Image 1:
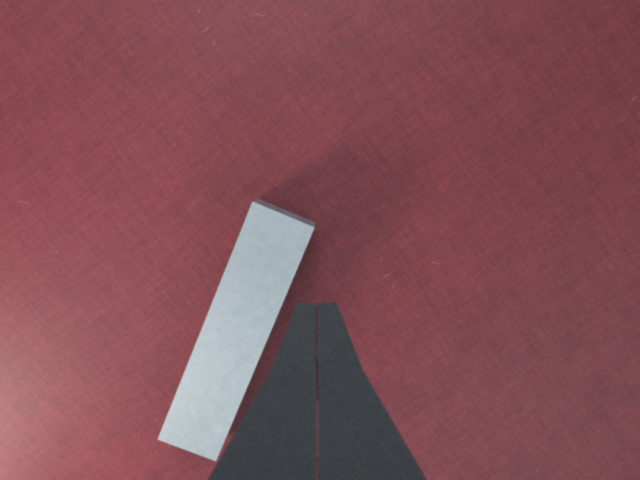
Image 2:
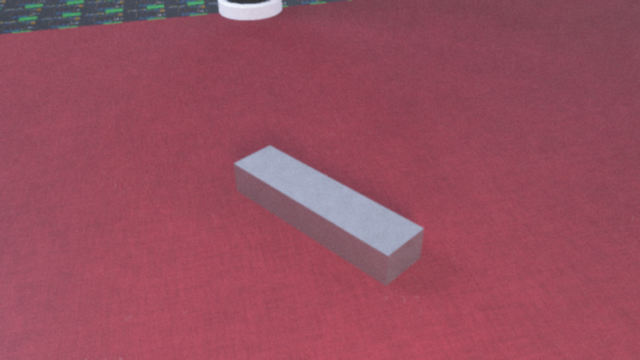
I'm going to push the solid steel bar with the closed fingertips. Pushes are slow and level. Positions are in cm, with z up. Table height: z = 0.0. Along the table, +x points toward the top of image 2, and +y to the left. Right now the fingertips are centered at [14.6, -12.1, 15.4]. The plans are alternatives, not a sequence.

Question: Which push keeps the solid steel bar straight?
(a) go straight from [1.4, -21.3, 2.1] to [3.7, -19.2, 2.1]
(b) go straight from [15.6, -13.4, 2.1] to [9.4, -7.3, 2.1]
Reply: (a)

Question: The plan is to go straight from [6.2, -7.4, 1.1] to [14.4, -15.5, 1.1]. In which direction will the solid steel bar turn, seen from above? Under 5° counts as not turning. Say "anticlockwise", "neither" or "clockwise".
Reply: clockwise

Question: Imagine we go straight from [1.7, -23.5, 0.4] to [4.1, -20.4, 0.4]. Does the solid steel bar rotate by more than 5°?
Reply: No

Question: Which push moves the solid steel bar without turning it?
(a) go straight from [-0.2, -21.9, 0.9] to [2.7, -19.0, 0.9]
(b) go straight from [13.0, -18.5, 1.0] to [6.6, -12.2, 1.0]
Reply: (a)

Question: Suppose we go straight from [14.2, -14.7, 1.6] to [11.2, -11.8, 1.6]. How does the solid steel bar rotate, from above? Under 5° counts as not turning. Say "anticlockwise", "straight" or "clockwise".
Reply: anticlockwise
